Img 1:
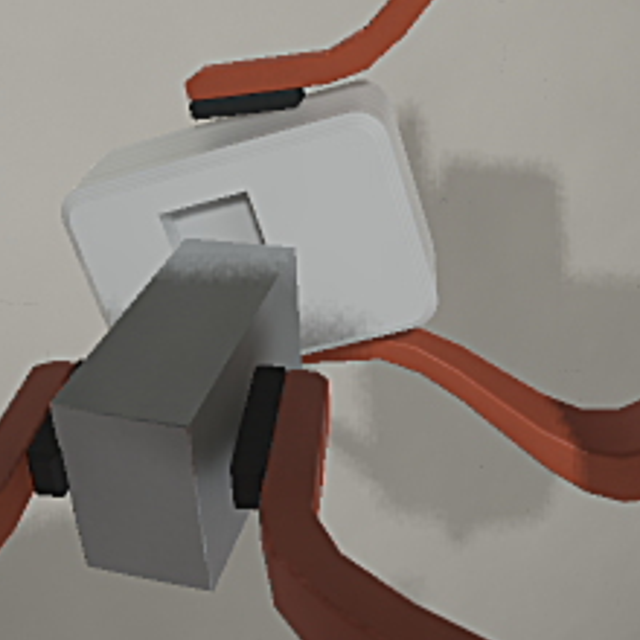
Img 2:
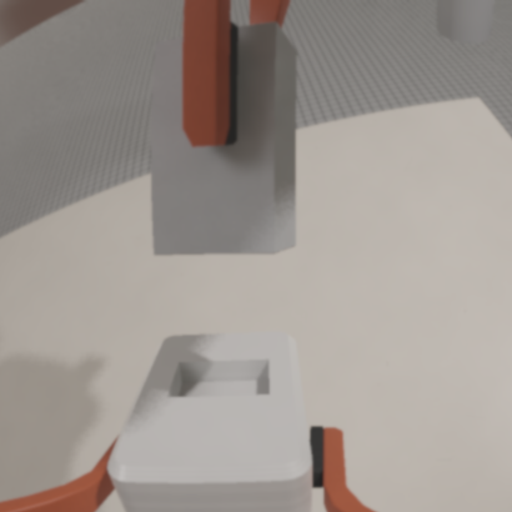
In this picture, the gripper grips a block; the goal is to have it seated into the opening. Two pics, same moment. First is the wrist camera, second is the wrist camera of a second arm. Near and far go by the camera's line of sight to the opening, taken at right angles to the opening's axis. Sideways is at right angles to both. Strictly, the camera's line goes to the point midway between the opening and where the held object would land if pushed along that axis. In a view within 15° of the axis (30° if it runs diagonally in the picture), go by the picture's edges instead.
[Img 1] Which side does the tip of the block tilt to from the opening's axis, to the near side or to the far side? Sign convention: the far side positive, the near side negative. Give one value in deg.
-5.8
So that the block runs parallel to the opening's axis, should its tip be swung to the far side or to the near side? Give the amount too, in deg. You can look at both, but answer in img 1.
5.8° to the far side
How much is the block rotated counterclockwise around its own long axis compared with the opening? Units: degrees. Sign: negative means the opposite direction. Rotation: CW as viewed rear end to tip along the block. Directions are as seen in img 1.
-16.1
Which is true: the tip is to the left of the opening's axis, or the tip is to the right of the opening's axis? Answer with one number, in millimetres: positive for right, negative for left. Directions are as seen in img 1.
3.8
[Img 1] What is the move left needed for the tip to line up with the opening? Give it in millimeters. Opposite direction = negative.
3.8
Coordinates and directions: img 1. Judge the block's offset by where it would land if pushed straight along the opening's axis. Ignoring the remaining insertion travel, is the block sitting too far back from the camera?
No.
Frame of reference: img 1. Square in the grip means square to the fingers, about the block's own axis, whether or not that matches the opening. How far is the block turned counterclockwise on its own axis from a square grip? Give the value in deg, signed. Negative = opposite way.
0.2
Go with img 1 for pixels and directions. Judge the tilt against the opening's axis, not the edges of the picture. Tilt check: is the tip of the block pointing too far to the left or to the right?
right
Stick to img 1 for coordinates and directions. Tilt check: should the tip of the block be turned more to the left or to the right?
left
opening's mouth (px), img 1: [225, 265]
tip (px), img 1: [246, 317]
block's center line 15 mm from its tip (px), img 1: [190, 408]
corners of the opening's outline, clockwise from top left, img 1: [158, 214], [247, 190], [291, 314], [206, 334]
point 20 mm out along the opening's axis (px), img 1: [193, 349]
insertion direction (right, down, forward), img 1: [0.01, -0.29, 0.96]
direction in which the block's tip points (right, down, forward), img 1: [0.17, -0.33, 0.93]
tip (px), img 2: [227, 250]
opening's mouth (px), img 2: [220, 377]
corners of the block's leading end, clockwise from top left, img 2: [153, 255], [191, 247], [296, 246], [275, 254]
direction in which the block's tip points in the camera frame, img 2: [0.00, 0.96, 0.27]
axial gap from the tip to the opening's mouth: 23.4 mm
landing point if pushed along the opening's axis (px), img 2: [239, 402]
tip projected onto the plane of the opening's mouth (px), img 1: [275, 222]
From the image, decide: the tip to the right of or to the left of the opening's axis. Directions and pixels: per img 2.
right
